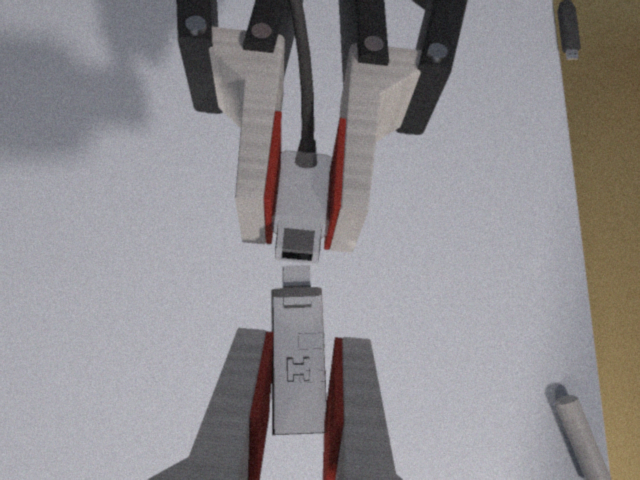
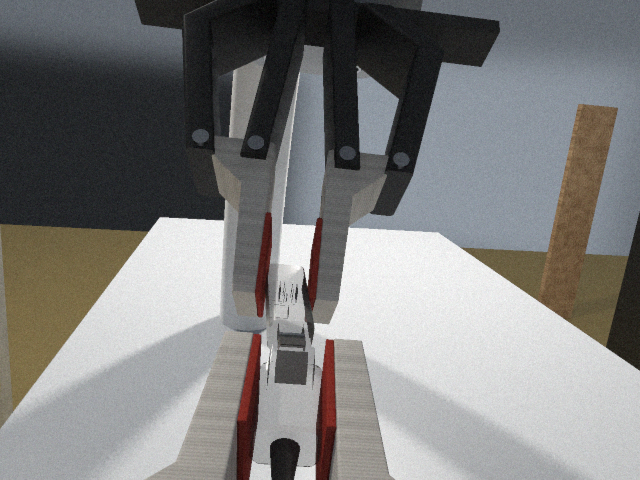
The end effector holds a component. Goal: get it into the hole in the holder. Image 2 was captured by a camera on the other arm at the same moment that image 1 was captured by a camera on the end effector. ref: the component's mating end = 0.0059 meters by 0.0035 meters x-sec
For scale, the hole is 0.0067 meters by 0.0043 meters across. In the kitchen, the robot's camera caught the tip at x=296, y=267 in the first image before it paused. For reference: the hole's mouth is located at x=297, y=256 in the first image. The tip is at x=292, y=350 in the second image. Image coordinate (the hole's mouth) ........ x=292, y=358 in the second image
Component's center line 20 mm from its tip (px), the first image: x=298, y=361
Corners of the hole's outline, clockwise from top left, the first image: x=281, y=251, x=312, y=254, x=311, y=261, x=281, y=258
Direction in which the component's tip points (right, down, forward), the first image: [-0.04, -0.94, 0.33]
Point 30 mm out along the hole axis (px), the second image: x=298, y=284
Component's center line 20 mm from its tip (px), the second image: x=287, y=303
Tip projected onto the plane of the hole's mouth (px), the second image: x=291, y=358
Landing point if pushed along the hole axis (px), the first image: x=297, y=256
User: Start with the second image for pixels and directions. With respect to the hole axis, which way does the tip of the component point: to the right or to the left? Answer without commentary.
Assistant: Right
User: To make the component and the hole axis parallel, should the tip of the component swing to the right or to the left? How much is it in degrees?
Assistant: Left, 7 degrees
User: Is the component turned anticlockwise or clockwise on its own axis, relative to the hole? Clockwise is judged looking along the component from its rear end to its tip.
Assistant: Anticlockwise
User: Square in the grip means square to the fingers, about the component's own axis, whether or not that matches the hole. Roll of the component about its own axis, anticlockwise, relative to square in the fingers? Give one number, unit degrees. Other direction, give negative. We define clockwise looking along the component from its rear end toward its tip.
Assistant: 2
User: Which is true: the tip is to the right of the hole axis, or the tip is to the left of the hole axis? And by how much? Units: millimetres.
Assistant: Left, 0.1 mm
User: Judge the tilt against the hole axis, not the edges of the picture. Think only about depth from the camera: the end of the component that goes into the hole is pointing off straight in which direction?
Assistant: Toward the camera
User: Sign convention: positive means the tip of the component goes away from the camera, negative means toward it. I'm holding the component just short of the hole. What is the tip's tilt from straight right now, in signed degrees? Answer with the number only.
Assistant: -3
